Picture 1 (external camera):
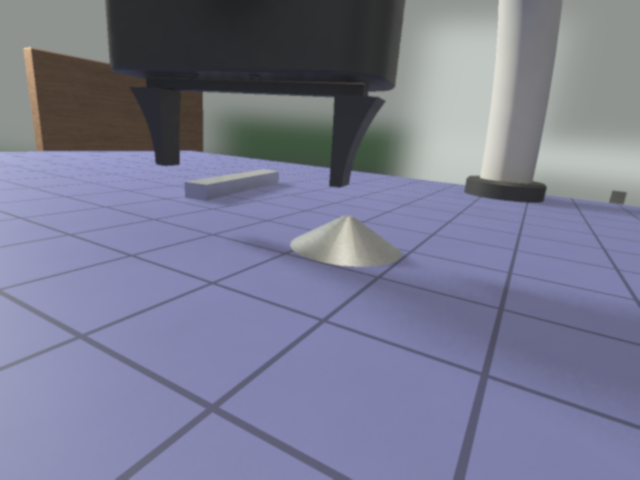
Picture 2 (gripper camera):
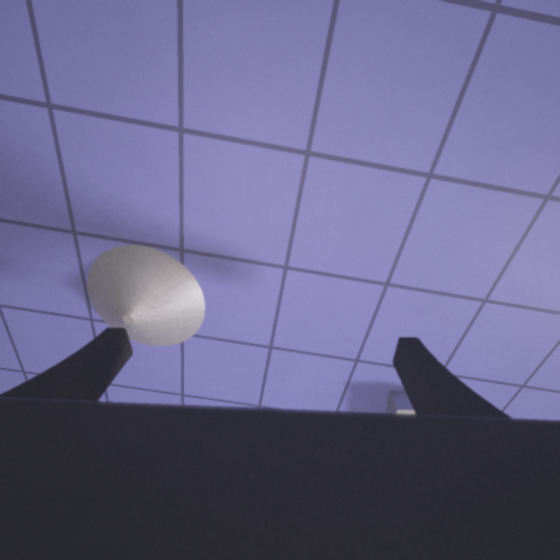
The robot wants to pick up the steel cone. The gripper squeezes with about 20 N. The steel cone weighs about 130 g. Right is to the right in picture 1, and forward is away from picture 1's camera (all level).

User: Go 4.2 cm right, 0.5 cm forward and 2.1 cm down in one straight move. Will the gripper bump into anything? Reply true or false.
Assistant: false
